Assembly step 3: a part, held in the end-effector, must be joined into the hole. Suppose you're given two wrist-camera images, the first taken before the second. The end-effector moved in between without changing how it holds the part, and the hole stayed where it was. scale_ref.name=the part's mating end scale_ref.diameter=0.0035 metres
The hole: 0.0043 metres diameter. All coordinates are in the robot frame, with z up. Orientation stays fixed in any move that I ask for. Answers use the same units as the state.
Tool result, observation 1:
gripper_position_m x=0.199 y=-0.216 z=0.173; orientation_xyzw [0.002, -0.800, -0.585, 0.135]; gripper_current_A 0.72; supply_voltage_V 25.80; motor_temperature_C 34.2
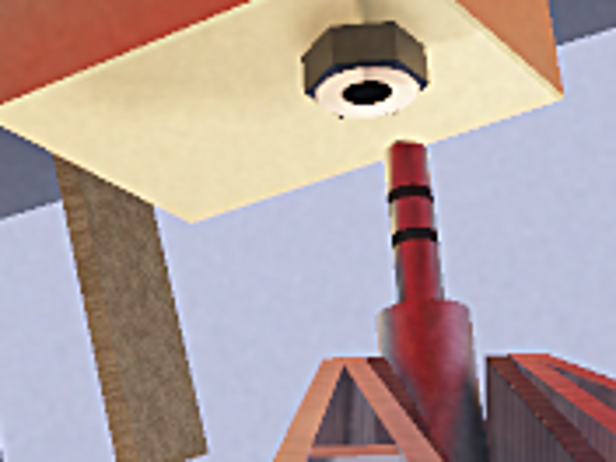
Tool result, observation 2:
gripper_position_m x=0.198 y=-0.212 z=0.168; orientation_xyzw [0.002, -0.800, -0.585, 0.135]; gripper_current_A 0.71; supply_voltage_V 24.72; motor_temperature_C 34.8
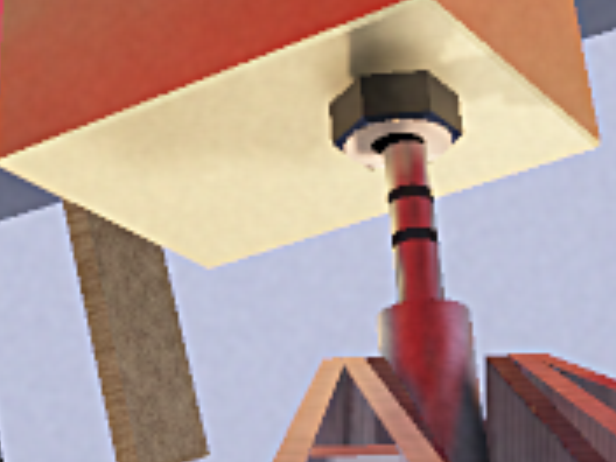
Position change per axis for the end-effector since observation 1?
x=-0.001 y=0.004 z=-0.005
